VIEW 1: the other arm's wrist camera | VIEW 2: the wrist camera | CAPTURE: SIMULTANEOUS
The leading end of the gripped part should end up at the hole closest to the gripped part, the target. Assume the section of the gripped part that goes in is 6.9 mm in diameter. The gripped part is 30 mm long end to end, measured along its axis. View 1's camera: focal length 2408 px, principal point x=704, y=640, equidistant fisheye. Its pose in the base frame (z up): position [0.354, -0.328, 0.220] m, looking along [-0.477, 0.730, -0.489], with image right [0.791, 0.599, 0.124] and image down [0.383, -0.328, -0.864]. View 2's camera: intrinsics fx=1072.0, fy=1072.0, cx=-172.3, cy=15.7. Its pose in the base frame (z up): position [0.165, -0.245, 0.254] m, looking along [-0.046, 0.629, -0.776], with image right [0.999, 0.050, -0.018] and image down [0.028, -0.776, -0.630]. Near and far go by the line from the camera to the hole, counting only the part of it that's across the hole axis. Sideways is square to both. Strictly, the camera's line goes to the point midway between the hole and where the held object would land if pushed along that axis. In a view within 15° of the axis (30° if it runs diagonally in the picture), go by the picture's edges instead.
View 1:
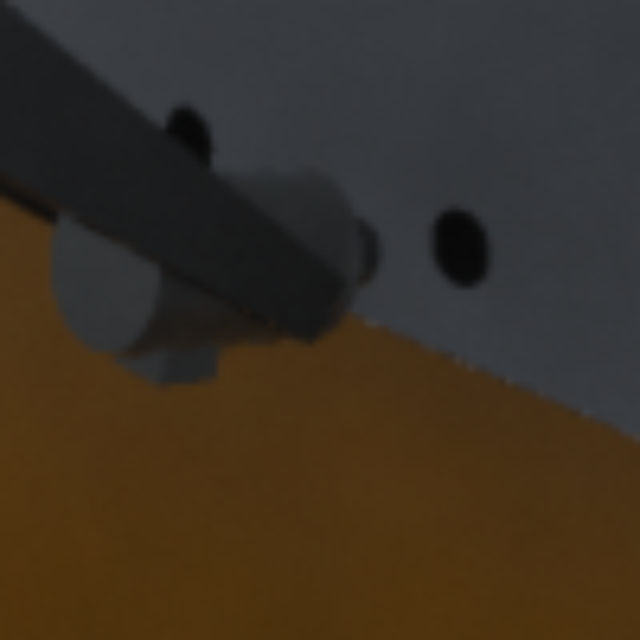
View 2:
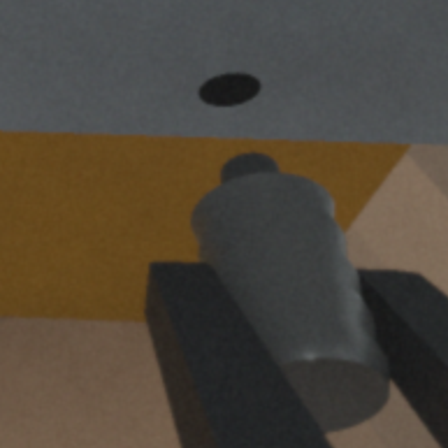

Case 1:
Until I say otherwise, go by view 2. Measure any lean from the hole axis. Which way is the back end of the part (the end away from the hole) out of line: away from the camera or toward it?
Toward it
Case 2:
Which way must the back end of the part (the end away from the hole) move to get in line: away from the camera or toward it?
Away from the camera
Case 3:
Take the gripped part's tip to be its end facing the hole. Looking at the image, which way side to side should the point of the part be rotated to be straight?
Right
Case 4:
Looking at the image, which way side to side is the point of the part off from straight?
Left
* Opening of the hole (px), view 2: x=229, y=90
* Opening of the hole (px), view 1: x=460, y=248
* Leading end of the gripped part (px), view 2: x=248, y=170
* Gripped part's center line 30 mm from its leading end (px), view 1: x=104, y=265
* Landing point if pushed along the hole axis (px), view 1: x=455, y=221
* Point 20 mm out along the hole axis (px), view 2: x=260, y=227
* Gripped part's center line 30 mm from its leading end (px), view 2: x=310, y=397
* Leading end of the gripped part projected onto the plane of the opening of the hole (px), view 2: x=227, y=78
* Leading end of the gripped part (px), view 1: x=355, y=251
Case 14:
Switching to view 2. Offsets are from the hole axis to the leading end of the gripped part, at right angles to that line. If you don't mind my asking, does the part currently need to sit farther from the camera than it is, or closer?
farther
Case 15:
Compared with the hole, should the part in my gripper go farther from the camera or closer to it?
It should go farther from the camera.
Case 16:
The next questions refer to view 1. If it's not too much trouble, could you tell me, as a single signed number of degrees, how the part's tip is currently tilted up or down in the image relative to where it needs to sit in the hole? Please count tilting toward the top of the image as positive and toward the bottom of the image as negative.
-10°
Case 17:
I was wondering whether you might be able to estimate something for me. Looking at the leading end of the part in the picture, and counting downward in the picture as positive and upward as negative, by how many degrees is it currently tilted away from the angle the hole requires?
+10°
